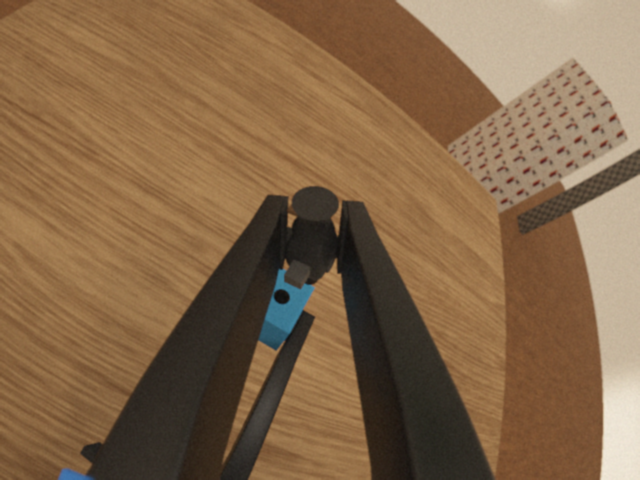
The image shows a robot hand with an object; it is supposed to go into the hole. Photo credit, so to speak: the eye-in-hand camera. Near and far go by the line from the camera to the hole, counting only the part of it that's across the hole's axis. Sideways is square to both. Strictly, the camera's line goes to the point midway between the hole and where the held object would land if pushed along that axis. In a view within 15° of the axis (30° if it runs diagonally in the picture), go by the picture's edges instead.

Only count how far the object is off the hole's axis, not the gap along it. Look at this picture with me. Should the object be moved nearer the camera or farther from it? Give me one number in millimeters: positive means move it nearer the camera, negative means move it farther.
+5 mm
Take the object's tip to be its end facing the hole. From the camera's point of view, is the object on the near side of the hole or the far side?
The far side.
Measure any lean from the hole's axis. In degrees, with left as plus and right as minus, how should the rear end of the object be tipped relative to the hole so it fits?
-14°
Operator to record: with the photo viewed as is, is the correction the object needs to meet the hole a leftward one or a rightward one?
Leftward
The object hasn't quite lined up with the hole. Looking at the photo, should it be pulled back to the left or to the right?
It should be pulled back to the left.
